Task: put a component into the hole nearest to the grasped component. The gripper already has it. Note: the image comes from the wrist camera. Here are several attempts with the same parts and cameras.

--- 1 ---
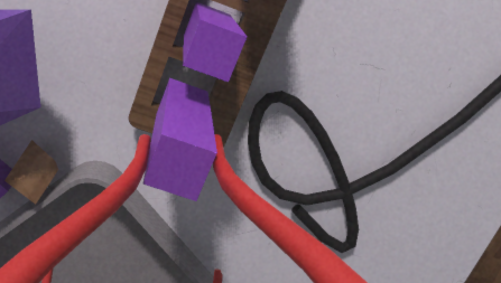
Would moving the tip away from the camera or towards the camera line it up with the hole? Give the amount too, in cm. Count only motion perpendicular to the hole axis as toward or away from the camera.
0.04 cm towards
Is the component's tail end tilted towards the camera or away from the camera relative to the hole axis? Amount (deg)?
0 deg
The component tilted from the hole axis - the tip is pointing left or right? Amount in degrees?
0 deg

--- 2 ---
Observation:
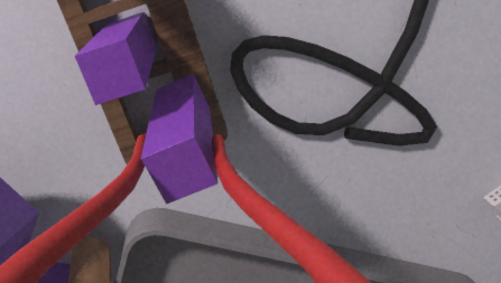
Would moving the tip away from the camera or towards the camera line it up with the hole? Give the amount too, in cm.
0.59 cm away
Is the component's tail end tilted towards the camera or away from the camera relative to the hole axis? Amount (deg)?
1 deg away
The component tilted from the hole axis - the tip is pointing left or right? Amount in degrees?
1 deg right

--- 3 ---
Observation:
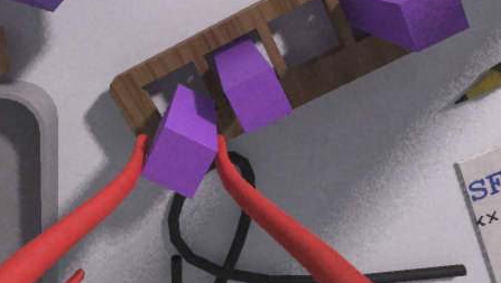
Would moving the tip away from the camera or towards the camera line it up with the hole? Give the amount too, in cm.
0.35 cm towards
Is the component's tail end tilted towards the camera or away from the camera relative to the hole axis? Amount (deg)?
4 deg towards
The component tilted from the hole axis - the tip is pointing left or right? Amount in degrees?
3 deg right

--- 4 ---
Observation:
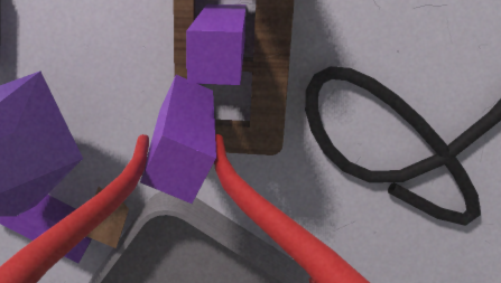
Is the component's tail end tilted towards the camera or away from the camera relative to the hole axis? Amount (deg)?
2 deg towards
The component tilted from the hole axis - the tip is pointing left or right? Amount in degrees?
6 deg left

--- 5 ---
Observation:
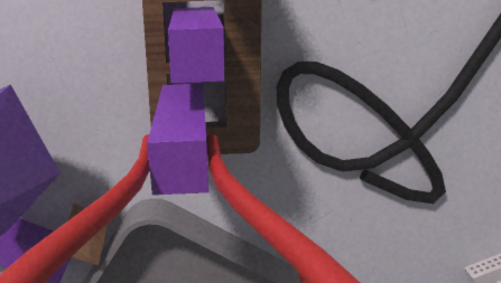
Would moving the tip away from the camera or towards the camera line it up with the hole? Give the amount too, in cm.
0.02 cm towards
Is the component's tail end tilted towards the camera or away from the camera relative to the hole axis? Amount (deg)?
0 deg
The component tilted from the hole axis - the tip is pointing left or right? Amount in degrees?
1 deg right

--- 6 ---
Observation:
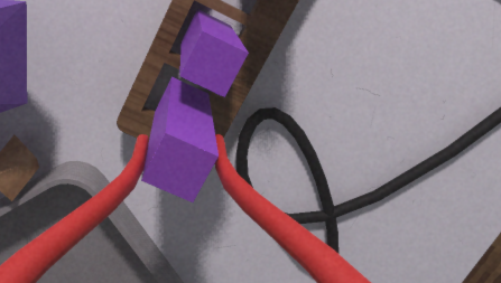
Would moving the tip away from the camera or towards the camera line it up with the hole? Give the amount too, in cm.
0.18 cm away
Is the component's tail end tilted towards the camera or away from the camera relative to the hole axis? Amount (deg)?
0 deg
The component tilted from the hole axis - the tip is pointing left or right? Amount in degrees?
0 deg

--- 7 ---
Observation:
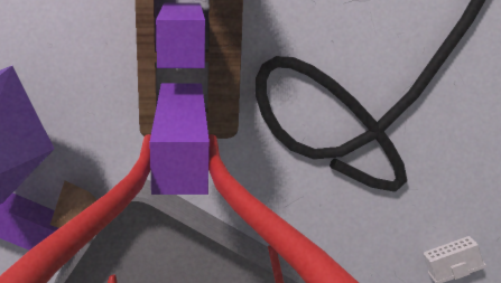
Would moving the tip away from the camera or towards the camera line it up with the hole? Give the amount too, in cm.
0.00 cm
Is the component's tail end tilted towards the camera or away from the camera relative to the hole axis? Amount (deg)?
0 deg
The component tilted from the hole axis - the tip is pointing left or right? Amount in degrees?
0 deg

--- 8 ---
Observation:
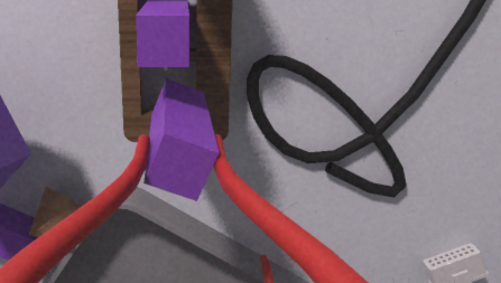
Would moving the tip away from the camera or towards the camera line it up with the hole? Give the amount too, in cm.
0.30 cm towards
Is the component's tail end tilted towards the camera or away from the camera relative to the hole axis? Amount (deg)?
0 deg
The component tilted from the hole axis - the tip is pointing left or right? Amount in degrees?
1 deg left
